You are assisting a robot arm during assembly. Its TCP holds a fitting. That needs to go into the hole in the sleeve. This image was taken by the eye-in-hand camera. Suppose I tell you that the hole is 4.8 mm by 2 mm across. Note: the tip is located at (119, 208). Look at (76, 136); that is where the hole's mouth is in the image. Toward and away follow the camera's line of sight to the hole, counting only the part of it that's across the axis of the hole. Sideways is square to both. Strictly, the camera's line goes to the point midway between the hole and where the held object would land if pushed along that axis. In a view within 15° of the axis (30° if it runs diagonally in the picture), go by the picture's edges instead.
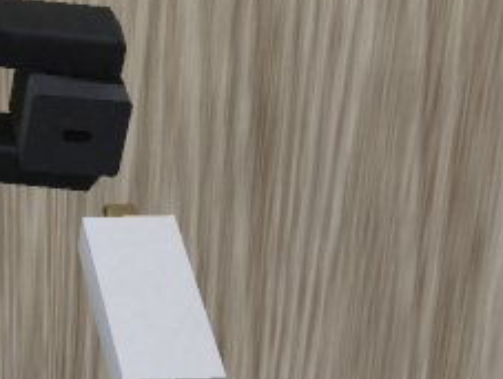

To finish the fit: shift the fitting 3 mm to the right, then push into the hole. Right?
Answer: No. That move goes the wrong way. Swing the fitting's rear end 11° nearer to the camera, pivoting on its tip. Turn it 5° clockwise, as seen from its rear end. Move the fitting 3 mm to the left. Then guide it straight in.
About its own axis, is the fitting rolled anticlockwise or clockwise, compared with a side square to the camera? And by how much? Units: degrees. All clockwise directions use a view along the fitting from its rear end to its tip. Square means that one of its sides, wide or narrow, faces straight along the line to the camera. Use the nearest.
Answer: 20° clockwise
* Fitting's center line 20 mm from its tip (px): (146, 304)
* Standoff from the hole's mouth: 25 mm
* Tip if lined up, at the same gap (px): (99, 214)
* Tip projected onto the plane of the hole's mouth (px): (93, 131)
